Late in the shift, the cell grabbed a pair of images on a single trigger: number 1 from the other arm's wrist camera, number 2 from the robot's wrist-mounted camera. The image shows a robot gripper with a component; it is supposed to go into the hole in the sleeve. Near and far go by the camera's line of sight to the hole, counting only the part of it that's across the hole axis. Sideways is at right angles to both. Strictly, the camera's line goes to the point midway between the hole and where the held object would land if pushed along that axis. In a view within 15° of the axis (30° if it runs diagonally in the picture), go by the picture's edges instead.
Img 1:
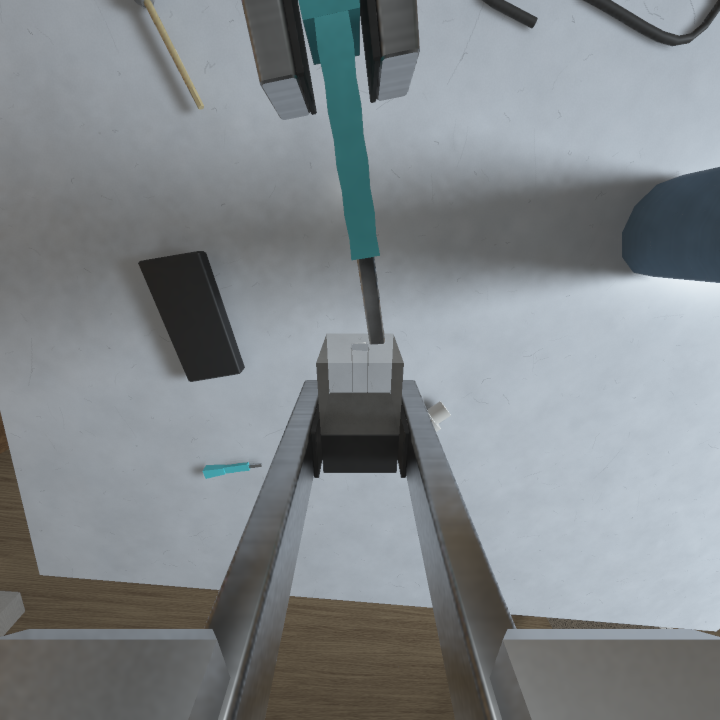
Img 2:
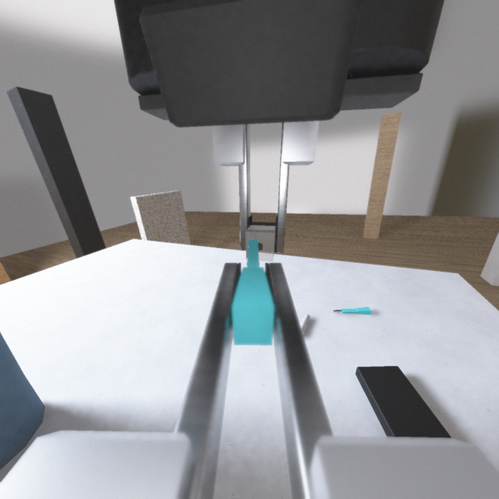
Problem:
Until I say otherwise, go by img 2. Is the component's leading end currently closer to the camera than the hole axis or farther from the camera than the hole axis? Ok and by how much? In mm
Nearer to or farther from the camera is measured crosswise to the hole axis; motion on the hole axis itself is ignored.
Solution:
3.9 mm closer
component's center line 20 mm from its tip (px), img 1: (358, 208)
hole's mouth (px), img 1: (359, 346)
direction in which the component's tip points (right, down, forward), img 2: [0.02, -0.38, 0.92]
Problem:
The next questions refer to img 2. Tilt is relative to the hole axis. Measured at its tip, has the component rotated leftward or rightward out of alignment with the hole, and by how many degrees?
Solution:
Leftward, 9°
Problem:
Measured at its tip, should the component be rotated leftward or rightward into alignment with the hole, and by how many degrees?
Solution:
Rightward, 9°
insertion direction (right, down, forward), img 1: [0.00, 0.92, 0.39]
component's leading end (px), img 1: (377, 341)
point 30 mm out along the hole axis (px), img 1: (359, 156)
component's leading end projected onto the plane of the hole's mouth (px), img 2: (254, 236)
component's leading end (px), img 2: (253, 238)
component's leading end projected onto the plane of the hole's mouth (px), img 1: (376, 357)
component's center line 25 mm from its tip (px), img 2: (253, 259)
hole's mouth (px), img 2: (259, 246)
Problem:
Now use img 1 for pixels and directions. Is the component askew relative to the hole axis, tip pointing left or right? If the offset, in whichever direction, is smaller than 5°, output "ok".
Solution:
right
